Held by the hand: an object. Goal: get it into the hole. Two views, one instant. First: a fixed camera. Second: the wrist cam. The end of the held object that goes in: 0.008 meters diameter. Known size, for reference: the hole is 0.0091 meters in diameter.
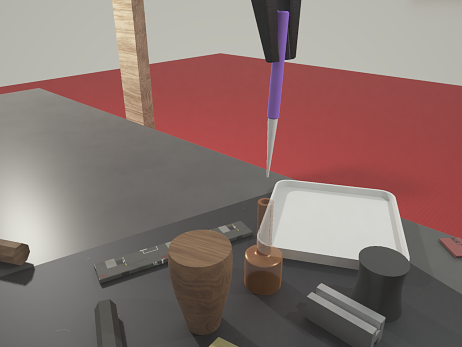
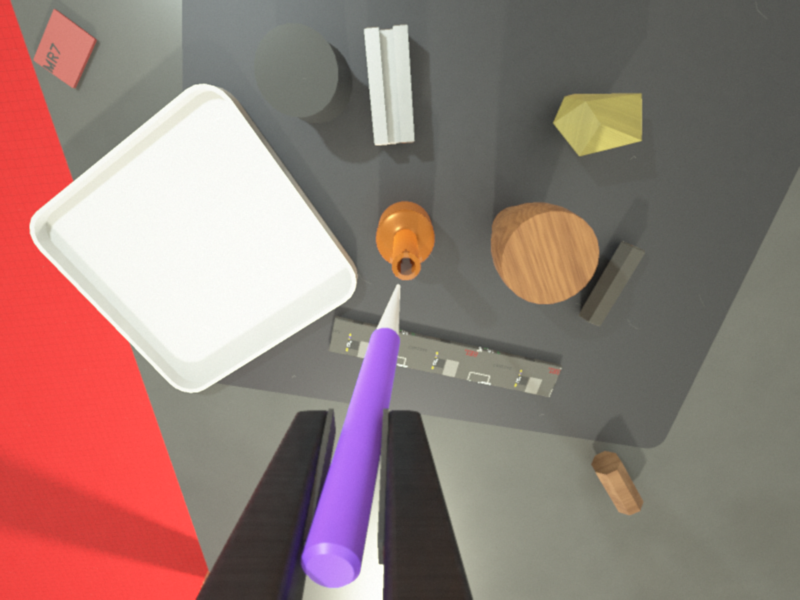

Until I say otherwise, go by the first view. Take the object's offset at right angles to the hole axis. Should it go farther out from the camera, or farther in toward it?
Farther in toward the camera, 4.2 mm.
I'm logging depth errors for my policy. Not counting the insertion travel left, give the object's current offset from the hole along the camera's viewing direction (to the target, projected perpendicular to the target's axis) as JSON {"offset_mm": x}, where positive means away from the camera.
{"offset_mm": 4.2}
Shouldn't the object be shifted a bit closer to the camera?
Yes
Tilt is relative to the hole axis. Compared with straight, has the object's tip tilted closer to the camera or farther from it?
Closer to the camera.
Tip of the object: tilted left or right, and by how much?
Left by 3°
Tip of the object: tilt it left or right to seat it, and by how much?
Right by 3°
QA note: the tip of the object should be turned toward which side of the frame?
Right
